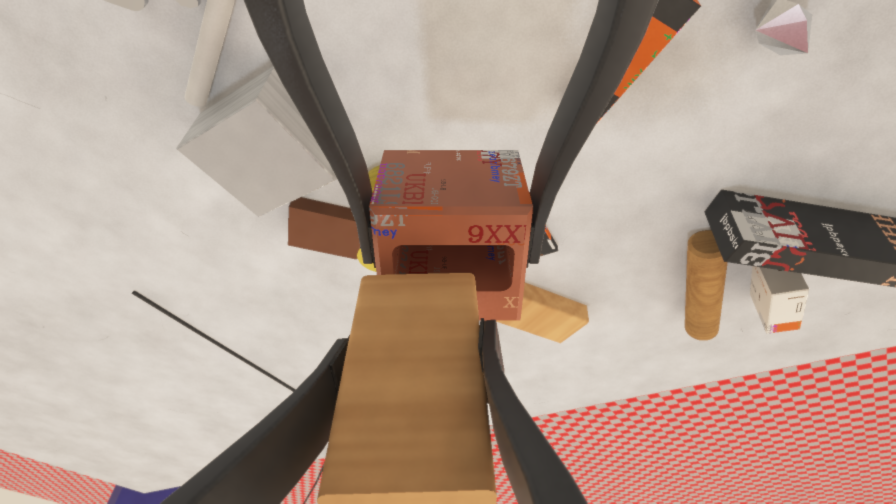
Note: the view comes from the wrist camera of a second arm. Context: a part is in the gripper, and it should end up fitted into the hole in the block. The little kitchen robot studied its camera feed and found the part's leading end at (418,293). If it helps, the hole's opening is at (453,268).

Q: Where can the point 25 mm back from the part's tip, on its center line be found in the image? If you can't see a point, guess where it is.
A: (416,355)

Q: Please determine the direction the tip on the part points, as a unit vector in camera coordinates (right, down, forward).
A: [-0.02, -0.57, 0.82]

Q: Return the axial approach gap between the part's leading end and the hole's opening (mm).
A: 4.6

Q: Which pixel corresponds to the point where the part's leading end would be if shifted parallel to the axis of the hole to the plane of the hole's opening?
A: (419,284)

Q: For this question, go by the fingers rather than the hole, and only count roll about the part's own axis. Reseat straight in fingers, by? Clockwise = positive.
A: -11°

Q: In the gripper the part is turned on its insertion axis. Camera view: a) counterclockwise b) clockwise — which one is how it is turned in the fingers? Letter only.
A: b

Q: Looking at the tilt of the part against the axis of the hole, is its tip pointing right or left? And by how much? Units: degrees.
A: 1° left

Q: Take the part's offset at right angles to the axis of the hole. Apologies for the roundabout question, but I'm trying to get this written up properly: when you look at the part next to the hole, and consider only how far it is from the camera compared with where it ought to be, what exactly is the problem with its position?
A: It's too far from the camera

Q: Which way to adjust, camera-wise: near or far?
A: Near.

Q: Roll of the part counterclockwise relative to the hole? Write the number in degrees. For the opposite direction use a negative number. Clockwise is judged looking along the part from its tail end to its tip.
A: 1

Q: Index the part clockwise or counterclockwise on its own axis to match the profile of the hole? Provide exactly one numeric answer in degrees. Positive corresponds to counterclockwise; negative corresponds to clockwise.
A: -1

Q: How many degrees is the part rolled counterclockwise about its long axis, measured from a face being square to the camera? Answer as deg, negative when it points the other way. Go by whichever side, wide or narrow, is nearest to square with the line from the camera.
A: 5
